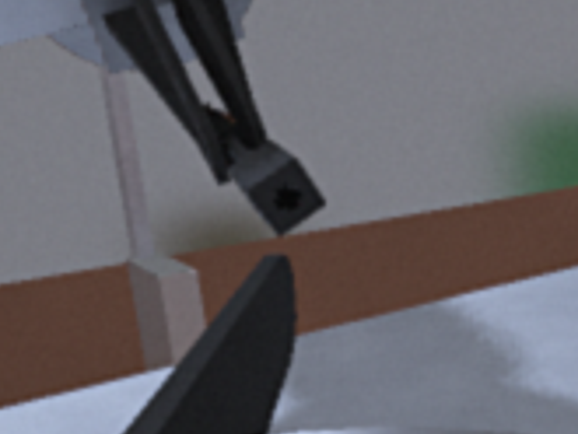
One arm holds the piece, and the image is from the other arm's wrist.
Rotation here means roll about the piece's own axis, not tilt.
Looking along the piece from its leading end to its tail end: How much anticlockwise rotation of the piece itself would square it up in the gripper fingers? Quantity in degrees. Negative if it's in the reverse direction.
-16

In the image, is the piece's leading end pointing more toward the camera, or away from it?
toward
